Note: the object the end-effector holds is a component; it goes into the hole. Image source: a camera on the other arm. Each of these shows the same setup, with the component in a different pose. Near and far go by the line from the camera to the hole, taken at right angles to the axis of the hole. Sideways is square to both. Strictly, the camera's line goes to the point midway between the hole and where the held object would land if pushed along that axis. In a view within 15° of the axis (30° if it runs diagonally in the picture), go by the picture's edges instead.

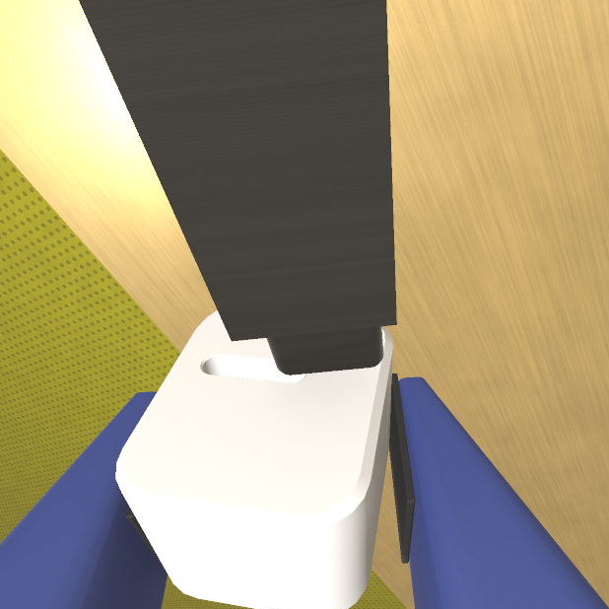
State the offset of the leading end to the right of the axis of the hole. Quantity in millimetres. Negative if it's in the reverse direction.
9

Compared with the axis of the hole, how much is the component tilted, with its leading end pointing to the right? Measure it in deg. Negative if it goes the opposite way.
6

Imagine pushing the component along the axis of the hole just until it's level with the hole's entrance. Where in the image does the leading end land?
(331, 374)

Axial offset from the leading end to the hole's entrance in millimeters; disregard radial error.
2 mm

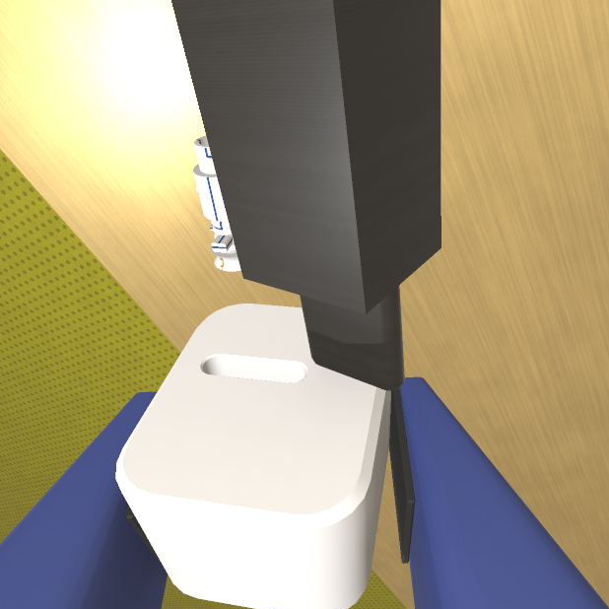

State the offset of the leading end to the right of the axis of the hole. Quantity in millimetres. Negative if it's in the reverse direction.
12

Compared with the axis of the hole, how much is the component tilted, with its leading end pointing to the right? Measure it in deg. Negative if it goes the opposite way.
4

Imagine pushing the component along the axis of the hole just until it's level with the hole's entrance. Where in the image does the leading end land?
(356, 381)

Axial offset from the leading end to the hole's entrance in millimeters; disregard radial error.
2 mm

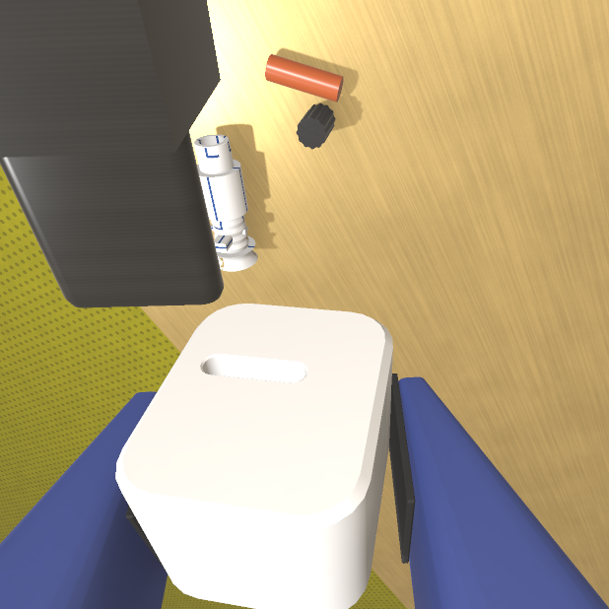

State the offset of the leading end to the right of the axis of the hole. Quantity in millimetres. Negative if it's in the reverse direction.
-8

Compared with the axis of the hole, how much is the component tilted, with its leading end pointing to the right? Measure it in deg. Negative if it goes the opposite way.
0

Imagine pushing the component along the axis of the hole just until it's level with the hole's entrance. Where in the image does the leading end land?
(200, 449)

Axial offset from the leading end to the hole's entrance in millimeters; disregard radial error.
19 mm

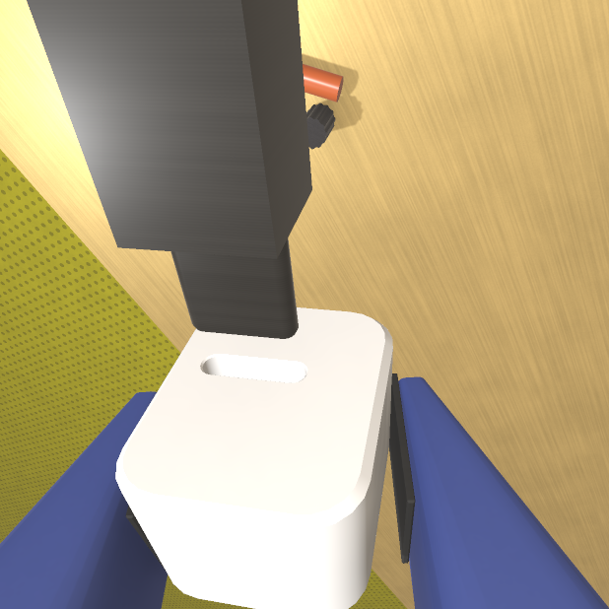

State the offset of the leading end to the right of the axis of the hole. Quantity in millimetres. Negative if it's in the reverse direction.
0

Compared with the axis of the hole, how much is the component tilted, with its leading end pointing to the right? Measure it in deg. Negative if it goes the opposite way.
0

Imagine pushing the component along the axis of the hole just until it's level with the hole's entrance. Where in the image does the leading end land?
(253, 367)

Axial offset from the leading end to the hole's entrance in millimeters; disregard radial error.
6 mm

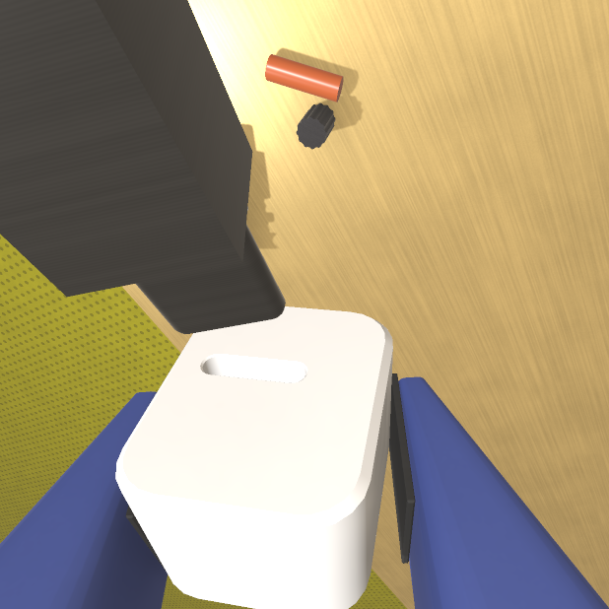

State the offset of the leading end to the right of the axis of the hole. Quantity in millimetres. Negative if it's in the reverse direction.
-1

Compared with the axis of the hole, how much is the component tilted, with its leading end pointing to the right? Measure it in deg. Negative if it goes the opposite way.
15

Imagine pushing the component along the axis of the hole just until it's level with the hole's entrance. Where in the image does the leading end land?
(245, 383)

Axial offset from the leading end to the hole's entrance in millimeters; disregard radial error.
10 mm

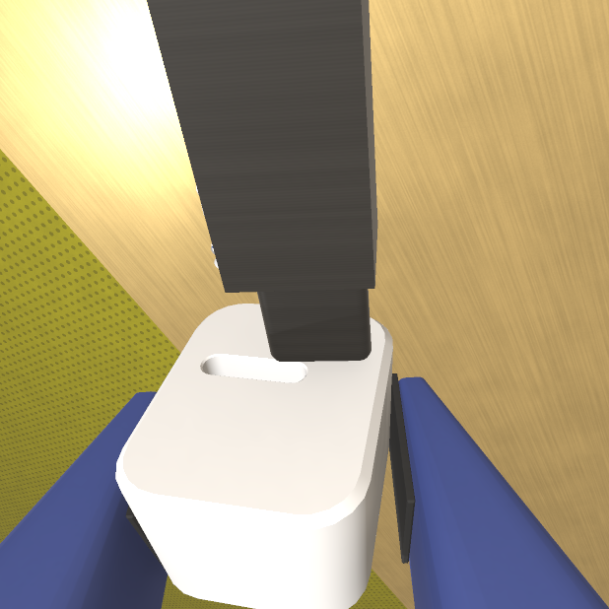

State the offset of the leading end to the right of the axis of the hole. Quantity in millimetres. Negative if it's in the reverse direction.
8

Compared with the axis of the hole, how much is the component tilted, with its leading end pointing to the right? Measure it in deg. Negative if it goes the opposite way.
2

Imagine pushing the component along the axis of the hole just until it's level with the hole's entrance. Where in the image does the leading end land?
(321, 357)

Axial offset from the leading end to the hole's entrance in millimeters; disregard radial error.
0 mm
